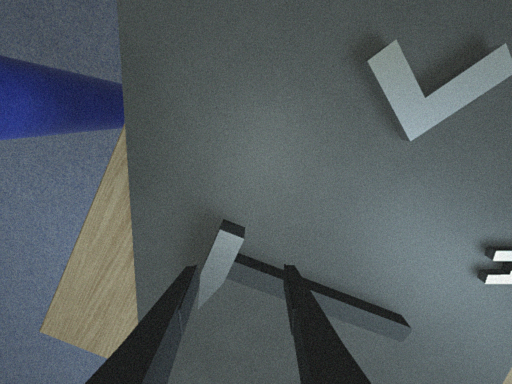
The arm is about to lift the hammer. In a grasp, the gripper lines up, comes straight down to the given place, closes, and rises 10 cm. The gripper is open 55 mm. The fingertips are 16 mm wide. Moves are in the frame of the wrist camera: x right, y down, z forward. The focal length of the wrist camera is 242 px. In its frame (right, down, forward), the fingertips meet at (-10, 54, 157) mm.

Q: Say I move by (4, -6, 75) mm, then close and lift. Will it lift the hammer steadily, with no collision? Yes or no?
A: No
